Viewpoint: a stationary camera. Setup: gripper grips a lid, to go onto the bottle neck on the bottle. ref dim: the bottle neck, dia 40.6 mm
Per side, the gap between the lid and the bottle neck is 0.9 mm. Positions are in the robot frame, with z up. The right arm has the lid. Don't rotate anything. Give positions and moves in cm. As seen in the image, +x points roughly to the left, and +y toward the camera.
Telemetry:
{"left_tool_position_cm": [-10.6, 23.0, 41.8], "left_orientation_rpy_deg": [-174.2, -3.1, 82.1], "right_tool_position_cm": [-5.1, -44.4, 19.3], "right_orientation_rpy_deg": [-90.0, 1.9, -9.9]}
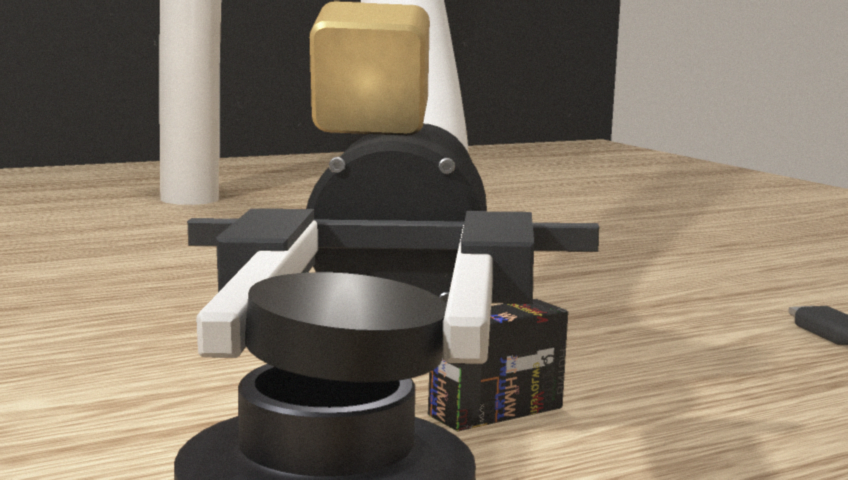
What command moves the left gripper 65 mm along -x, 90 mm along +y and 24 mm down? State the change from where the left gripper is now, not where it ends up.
[-6.5, 9.0, -2.4]
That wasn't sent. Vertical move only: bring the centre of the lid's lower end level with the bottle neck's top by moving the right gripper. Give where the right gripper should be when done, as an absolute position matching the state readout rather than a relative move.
[-5.1, -44.4, 18.5]
